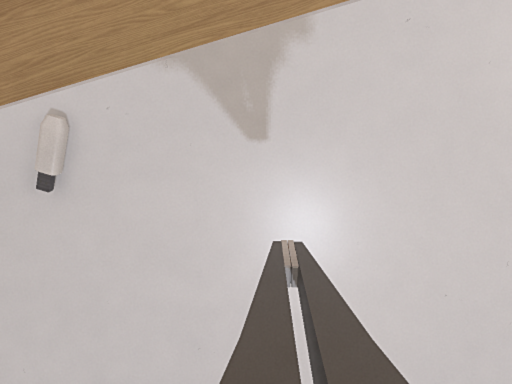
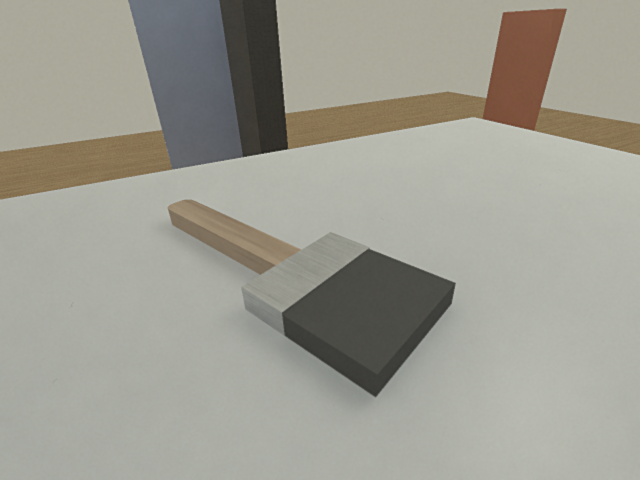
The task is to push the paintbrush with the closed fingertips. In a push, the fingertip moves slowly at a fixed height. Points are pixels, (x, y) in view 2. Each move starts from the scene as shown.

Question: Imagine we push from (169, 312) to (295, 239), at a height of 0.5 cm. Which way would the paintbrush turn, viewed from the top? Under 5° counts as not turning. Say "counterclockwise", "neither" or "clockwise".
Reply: clockwise

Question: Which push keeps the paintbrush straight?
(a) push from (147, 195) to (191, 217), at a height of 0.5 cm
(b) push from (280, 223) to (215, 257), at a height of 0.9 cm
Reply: (a)

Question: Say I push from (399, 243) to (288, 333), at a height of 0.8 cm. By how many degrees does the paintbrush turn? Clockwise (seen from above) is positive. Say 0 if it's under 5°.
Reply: 35

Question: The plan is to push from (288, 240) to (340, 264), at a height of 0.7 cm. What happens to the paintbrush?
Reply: It slides, and turns clockwise by about 10° (seen from above).

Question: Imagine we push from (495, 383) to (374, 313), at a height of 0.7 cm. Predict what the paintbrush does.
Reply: It slides along with almost no turn.

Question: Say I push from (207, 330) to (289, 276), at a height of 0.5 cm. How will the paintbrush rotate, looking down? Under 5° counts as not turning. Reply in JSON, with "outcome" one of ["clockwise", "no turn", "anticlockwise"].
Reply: {"outcome": "no turn"}

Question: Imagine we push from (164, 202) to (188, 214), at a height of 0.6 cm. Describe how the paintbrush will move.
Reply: It slides along with almost no turn.

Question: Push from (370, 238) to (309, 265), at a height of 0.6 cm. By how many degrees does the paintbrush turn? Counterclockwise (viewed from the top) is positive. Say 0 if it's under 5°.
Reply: 0
